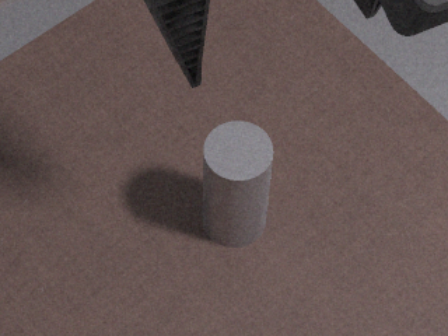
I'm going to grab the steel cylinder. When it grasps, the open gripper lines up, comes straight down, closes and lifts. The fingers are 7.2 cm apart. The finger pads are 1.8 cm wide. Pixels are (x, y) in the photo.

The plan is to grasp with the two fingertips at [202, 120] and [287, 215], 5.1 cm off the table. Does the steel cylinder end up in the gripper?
Yes
